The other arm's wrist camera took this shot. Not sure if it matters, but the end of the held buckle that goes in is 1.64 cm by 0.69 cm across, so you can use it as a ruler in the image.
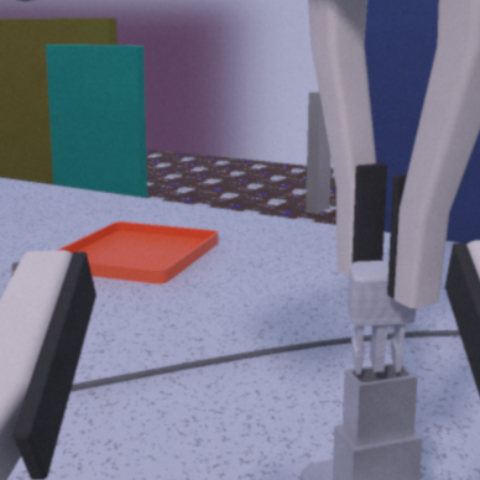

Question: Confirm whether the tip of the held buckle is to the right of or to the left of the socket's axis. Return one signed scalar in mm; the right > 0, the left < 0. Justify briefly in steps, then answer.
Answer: Lower end at (376, 365), socket at (380, 373)
Gap along the axis ≈ 1.4 mm
Pushed straight in, it lands at (376, 369)
Its miss has a component of 4.6 px to the left
Scale that way ≈ 3.1 px/mm
Offset = 4.6 / 3.1 = 1.5 mm
Answer: -1.5
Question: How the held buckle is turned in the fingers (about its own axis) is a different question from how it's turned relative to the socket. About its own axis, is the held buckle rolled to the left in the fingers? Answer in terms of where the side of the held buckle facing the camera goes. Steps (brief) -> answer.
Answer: Across its lower end, its midline runs from (354, 366) to (398, 364)
Square in the fingers, that would run from (358, 373) to (394, 357)
So it's rolled about 26° to the left
Answer: Yes
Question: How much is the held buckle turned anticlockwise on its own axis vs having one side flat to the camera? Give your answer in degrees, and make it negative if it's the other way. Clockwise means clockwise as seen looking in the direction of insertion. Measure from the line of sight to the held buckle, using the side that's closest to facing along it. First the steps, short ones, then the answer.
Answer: Across its lower end, its midline runs from (354, 366) to (398, 364)
Square to the camera, that would run from (354, 362) to (399, 368)
So it's rolled about 15° anticlockwise
Answer: +15
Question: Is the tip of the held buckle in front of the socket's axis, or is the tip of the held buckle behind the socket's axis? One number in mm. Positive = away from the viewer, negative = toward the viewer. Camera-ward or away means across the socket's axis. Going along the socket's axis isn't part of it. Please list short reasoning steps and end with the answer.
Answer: Lower end at (376, 365), socket at (380, 373)
Gap along the axis ≈ 1.4 mm
Pushed straight in, it lands at (376, 369)
Its miss has a component of 3.4 px away from the viewer
Scale that way ≈ 1.42 px/mm
Offset = 3.4 / 1.42 = 2.4 mm
Answer: +2.4
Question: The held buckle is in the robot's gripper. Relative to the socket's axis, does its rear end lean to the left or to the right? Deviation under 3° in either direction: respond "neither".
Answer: neither
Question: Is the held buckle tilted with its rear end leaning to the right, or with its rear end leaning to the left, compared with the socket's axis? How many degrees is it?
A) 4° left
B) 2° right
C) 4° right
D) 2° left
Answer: B
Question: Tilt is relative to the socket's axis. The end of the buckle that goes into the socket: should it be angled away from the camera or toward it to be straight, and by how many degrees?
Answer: Toward the camera, 16°
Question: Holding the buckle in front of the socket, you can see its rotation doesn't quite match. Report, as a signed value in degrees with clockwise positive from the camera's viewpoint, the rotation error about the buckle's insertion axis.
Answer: +14 degrees
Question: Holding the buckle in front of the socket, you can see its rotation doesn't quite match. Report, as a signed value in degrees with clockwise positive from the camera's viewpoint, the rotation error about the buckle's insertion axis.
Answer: +14 degrees
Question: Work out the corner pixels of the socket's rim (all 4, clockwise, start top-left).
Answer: (350, 371), (398, 363), (411, 375), (361, 383)
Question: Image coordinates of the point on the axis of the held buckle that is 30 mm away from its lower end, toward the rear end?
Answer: (382, 291)
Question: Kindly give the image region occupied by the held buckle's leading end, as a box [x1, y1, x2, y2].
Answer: [352, 357, 401, 374]
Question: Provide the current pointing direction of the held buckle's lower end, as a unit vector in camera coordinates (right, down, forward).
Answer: [0.01, 0.88, 0.47]
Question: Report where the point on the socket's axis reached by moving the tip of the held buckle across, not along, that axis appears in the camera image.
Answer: (380, 369)
